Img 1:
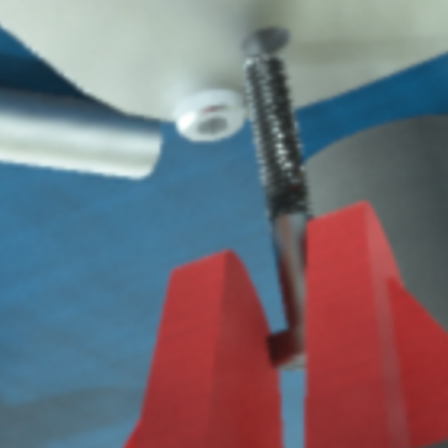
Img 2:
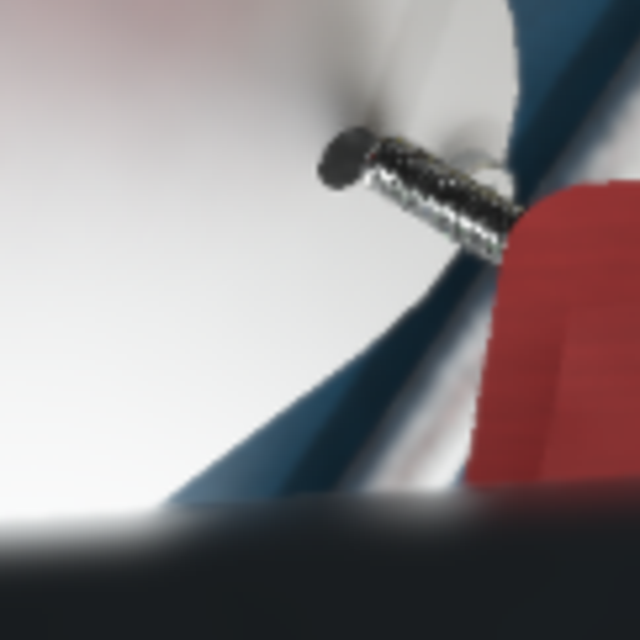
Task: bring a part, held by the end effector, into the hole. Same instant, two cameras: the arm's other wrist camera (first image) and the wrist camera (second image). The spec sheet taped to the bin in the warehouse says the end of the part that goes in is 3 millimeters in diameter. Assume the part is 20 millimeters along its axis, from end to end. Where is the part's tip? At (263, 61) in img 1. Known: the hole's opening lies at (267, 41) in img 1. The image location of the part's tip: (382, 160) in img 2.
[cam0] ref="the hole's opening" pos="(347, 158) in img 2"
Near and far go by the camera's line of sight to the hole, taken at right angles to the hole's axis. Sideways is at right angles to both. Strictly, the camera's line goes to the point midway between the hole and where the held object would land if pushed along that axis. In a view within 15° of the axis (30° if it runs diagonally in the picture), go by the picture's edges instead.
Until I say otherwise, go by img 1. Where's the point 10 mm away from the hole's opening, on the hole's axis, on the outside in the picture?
(302, 181)
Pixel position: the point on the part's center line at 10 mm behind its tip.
(290, 213)
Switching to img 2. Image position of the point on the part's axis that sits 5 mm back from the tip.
(462, 208)
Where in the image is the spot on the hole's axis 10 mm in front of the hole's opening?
(478, 266)
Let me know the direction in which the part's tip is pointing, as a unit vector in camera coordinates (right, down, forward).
[-0.78, -0.40, 0.47]
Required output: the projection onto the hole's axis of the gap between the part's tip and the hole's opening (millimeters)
0 mm
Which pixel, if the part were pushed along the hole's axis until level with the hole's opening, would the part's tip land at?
(377, 155)
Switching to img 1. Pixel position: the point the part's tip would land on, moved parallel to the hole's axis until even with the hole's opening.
(262, 56)
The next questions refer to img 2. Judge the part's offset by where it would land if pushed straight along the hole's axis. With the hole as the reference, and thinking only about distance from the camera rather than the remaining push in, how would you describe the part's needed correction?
Closer to the camera
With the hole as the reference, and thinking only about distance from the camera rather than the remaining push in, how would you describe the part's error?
Further from the camera than the target
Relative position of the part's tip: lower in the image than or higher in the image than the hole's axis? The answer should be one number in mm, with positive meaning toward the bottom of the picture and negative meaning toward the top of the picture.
-1
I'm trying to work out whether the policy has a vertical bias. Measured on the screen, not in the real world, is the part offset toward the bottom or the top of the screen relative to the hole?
Top
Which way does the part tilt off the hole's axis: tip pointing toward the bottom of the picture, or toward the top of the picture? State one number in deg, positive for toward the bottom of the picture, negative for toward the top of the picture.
6
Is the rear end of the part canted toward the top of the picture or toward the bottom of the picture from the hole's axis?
Up
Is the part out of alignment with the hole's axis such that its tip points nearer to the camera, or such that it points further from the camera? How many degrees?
Nearer, 10 degrees
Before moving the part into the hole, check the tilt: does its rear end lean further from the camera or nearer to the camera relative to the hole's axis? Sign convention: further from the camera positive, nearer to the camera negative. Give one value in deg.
10
